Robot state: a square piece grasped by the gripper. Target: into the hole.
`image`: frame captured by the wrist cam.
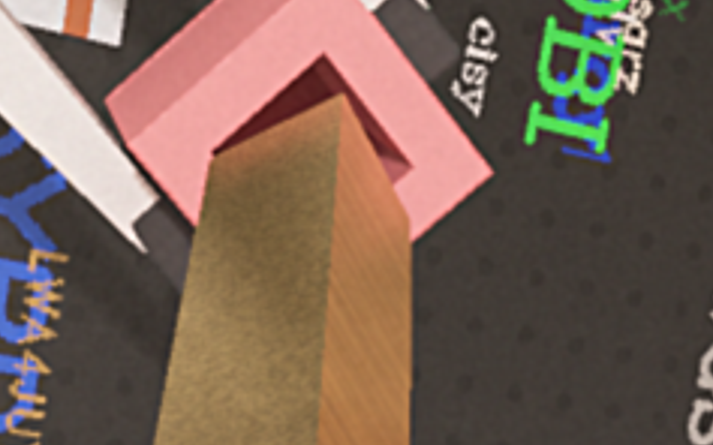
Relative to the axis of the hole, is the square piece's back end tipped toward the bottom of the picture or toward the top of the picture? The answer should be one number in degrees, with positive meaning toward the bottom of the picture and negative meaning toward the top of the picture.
16

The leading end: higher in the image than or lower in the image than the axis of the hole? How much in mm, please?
1 mm lower

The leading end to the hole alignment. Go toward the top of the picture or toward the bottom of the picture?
up

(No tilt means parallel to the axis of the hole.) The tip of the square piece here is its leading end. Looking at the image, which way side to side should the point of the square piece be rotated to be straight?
Left

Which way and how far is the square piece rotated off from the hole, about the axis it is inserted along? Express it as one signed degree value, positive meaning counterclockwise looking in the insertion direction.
-10°
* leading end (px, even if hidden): [311, 187]
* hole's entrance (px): [313, 159]
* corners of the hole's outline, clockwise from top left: [209, 151], [324, 51], [414, 167], [302, 264]
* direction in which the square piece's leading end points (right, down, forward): [0.07, -0.63, 0.77]
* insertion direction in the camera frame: [-0.13, -0.40, 0.91]
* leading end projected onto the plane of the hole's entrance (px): [296, 172]
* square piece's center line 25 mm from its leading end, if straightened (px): [350, 229]
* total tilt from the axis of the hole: 19°
